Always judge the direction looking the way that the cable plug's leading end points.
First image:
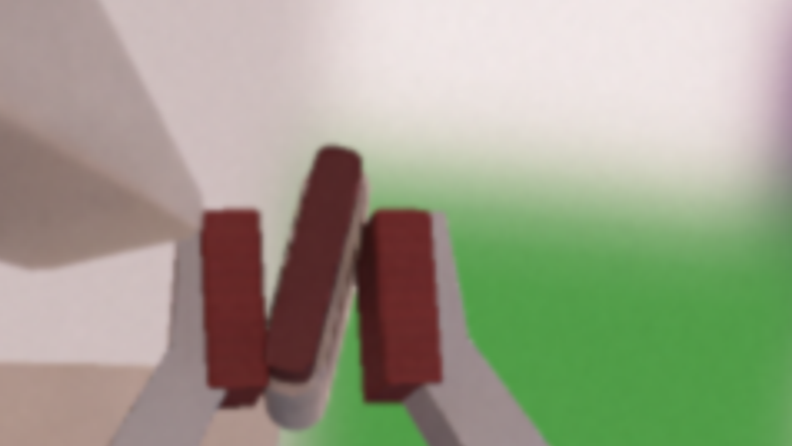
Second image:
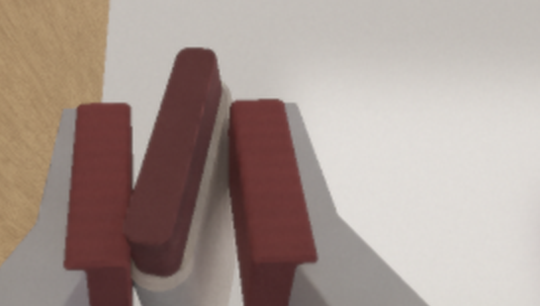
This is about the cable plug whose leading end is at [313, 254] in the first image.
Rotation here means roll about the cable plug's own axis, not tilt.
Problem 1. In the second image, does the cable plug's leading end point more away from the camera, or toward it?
Toward
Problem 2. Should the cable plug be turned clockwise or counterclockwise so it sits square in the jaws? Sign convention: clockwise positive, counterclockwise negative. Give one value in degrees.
17
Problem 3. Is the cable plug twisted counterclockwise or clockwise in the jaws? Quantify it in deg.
17° counterclockwise
